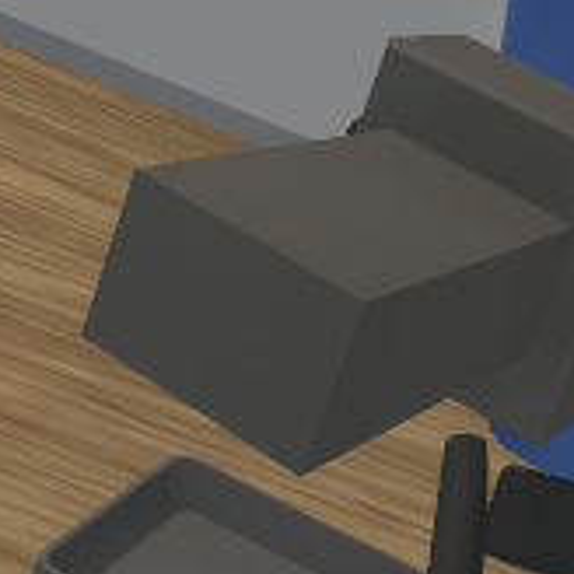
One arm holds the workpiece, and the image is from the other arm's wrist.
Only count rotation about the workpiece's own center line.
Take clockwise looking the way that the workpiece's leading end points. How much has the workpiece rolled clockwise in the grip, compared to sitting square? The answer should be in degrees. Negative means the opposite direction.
-13
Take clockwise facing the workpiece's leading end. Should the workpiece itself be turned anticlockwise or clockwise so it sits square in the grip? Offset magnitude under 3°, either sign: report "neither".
Anticlockwise
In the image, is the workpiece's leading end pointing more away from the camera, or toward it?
Toward
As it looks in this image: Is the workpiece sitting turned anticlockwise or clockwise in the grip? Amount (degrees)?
Clockwise, 13°
